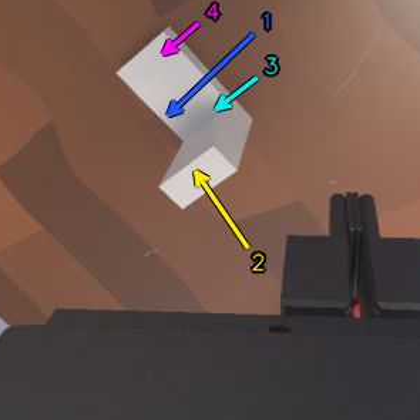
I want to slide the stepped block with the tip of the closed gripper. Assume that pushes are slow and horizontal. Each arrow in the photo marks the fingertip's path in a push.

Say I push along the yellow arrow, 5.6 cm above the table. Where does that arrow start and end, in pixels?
From (247, 246) to (196, 172)

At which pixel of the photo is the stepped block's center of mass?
(197, 126)

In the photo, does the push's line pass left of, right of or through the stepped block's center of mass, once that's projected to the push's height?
Through it

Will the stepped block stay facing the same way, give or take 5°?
Yes.
